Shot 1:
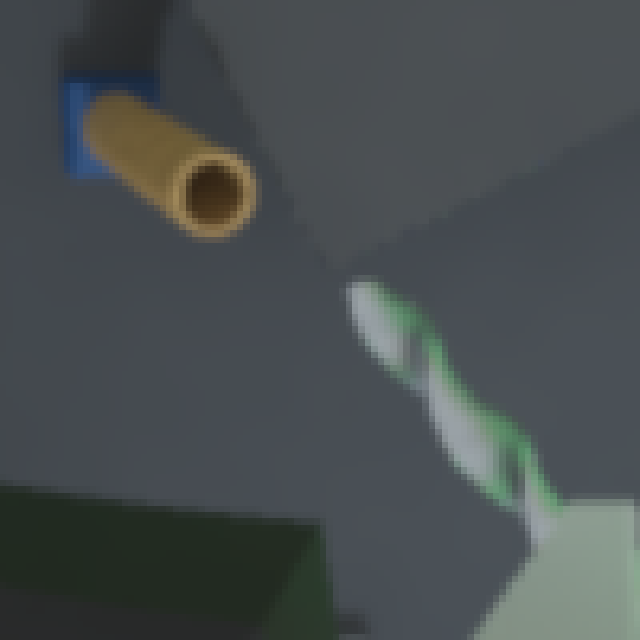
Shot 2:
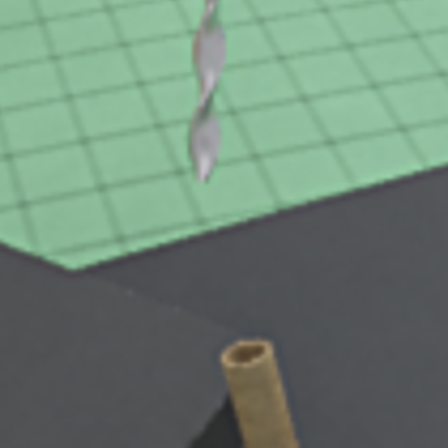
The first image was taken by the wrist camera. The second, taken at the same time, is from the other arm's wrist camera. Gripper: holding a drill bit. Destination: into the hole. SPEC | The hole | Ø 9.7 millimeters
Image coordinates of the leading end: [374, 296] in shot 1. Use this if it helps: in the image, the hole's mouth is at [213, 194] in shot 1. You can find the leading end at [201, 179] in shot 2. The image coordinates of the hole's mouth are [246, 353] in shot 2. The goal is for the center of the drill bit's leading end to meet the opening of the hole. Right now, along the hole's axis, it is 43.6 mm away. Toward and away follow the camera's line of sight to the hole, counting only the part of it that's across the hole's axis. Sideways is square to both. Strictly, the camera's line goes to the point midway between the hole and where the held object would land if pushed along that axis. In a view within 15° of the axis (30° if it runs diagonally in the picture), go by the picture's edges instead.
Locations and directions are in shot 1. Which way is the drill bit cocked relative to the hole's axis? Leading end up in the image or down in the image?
up
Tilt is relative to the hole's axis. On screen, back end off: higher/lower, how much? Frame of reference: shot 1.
Lower, 16°
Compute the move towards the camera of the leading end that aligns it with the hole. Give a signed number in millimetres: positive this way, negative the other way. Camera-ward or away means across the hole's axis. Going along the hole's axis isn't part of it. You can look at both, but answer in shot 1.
3.4
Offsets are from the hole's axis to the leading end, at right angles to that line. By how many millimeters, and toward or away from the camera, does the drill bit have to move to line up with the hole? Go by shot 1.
3.4 mm toward the camera.
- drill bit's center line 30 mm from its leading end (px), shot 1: [507, 466]
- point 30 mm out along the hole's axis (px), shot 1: [302, 252]
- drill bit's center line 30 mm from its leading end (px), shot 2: [209, 45]
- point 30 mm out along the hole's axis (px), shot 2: [215, 239]
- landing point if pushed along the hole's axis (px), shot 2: [246, 346]
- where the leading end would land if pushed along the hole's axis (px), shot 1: [232, 206]
